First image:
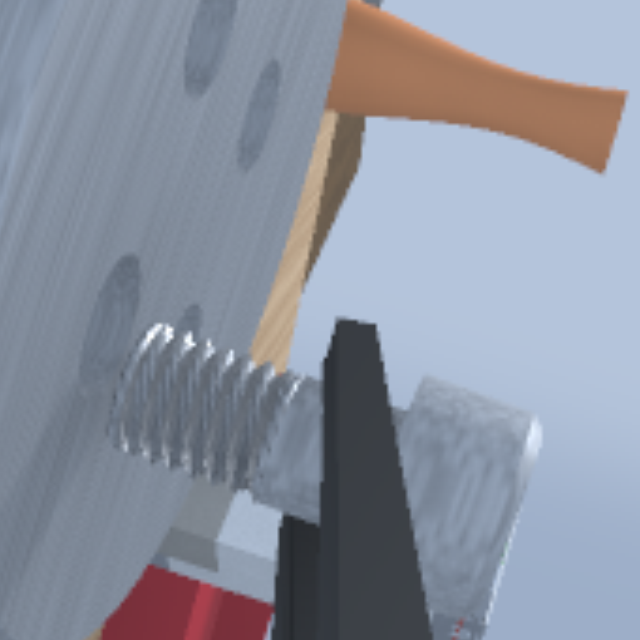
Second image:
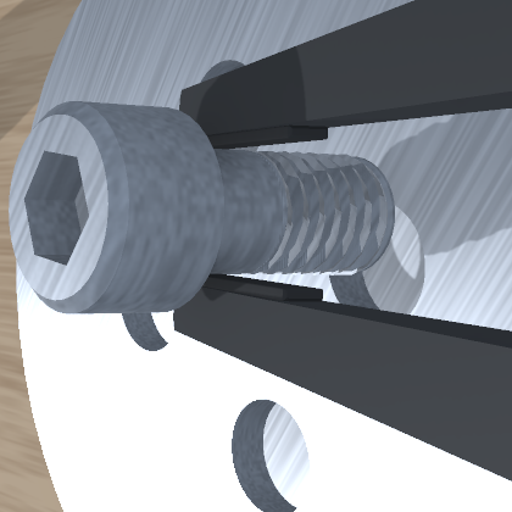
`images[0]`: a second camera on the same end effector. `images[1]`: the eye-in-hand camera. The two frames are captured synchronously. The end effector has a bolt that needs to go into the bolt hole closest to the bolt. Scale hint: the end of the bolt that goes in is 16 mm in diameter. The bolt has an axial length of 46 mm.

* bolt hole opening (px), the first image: [111, 326]
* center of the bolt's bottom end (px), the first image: [134, 384]
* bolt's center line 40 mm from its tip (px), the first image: [461, 503]
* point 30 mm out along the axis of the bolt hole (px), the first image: [362, 404]
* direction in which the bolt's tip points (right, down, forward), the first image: [-0.94, -0.34, 0.06]
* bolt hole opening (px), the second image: [374, 263]
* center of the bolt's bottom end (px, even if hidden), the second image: [352, 215]
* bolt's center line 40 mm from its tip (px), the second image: [96, 208]
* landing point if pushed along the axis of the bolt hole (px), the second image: [373, 214]
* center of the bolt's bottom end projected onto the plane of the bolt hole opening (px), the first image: [105, 375]

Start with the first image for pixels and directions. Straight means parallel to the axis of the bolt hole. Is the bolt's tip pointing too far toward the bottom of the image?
No

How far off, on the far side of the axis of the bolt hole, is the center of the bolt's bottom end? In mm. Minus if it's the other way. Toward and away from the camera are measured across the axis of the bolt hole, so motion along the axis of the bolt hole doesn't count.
+3.7

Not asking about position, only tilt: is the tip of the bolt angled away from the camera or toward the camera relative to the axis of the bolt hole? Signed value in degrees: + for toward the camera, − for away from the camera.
+1

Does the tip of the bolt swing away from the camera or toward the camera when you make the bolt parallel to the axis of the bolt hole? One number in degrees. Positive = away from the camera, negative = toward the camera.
+1

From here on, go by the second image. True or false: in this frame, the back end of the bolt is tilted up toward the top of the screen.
True

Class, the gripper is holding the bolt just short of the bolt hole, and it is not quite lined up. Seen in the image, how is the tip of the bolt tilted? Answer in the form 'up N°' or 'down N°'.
down 3°

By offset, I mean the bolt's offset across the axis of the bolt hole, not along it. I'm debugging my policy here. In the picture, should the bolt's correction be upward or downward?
Downward
